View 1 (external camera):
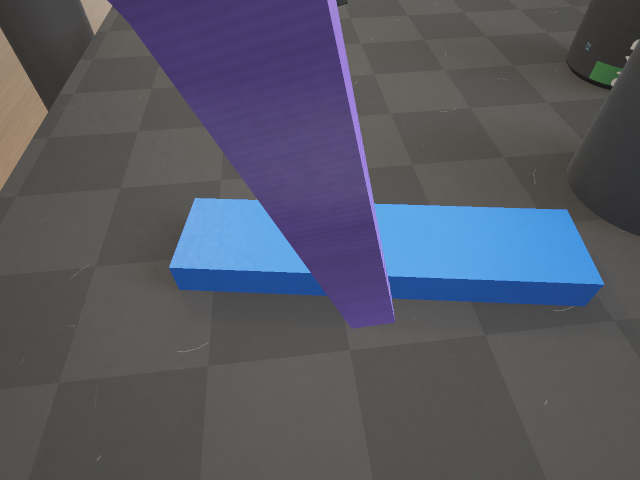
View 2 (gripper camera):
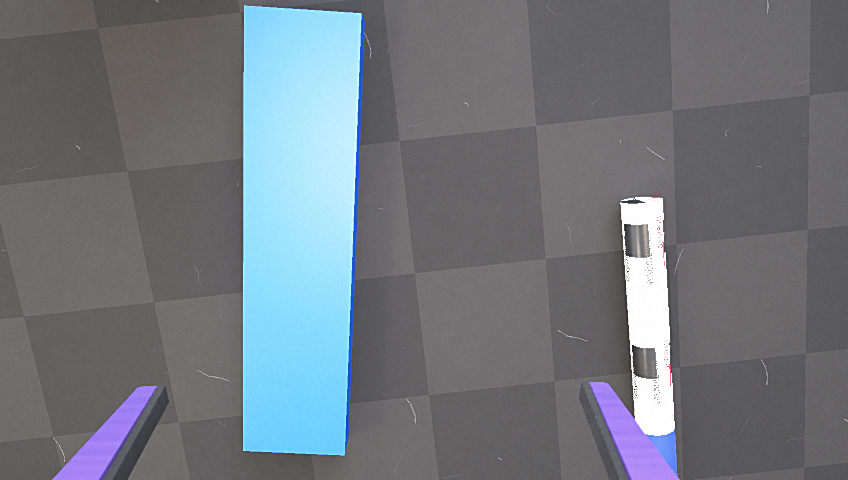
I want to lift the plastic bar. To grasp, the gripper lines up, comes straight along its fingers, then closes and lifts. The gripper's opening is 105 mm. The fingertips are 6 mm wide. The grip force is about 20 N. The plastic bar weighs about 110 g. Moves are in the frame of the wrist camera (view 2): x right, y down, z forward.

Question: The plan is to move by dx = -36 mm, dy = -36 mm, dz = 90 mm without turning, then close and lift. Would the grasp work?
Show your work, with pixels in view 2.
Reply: Open fingertips: (176, 247) and (434, 245)
Their height above the table: 8 mm
Way in: clear.
The fingers overlap it by 9 mm from their tips.
Width at the pads: 42 mm
Once gripped, the pads press on it head-on.
Weight: about 110 g
Center of mass: (301, 243)
The pads can hold that.
Answer: Yes.

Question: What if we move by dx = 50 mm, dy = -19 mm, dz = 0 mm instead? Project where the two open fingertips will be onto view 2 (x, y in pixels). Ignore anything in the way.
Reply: (366, 317) and (775, 314)

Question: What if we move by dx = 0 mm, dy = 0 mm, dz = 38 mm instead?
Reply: (218, 362) and (548, 359)
